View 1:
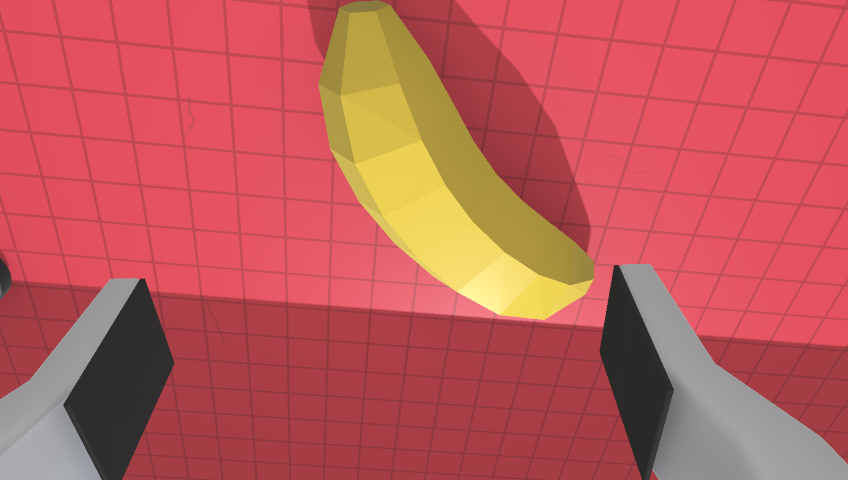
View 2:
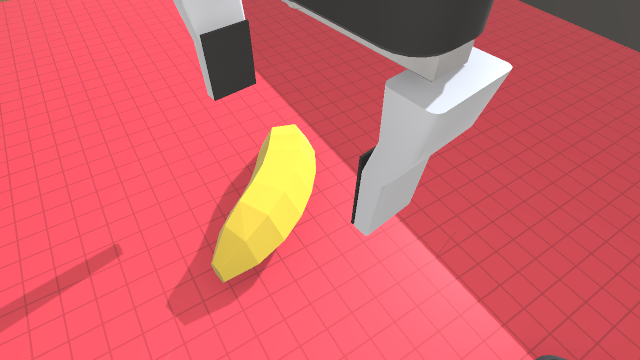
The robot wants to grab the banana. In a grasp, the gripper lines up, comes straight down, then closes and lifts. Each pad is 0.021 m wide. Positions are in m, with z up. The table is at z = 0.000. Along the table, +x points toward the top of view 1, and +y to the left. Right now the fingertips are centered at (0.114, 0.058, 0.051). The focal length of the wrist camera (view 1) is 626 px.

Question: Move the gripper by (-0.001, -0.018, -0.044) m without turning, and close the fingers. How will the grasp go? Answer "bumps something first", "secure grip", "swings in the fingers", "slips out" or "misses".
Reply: secure grip

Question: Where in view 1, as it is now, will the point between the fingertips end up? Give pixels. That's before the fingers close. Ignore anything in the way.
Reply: (465, 201)

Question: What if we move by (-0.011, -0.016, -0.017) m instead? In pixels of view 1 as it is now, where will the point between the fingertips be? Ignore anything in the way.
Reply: (459, 303)

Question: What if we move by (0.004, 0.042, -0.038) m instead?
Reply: (210, 197)

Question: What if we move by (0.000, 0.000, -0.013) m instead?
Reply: (385, 274)

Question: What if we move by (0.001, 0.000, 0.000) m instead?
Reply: (382, 311)

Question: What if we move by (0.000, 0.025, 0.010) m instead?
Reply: (238, 354)

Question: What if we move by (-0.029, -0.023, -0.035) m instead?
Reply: (480, 313)

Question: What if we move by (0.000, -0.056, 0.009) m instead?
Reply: (694, 351)
